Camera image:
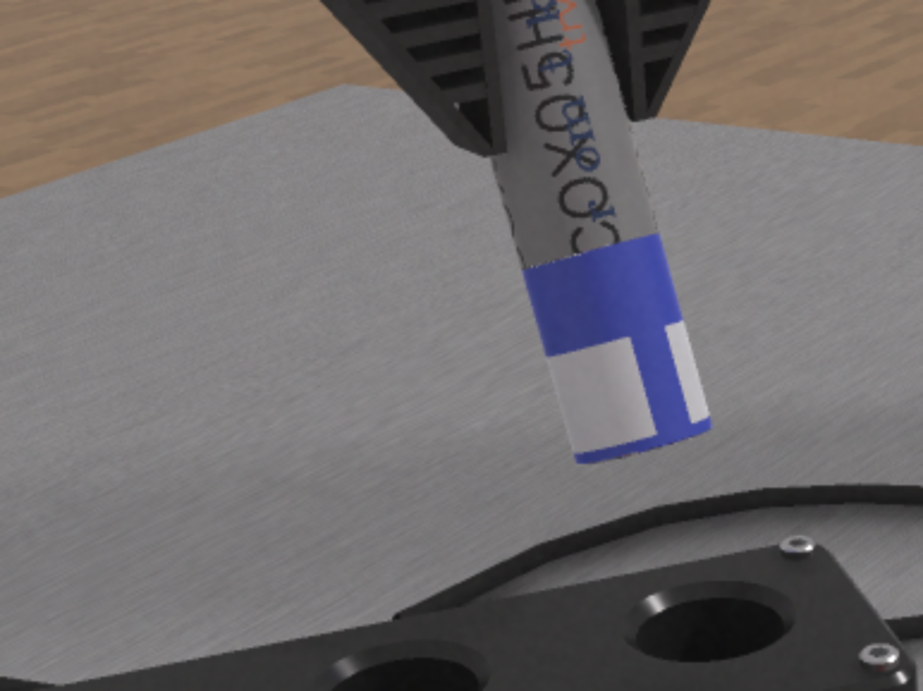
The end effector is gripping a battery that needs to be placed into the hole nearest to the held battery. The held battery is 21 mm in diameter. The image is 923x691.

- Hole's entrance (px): [708, 620]
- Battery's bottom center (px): [645, 447]
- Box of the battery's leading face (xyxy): [577, 428, 713, 466]
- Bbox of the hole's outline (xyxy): [634, 586, 782, 655]
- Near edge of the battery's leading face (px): [641, 454]
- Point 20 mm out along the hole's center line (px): [696, 499]
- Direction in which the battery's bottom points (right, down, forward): [0.26, 0.96, 0.15]
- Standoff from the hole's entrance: 25.8 mm
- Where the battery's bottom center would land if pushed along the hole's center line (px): [662, 601]
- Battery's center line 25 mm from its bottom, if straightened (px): [627, 287]
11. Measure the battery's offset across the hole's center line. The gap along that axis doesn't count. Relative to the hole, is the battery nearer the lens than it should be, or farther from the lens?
Farther
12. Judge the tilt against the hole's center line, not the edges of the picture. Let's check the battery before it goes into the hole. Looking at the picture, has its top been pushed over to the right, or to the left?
Left
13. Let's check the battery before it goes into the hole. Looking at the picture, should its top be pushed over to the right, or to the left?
Right
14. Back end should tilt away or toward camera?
toward
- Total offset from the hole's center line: 10.3 mm
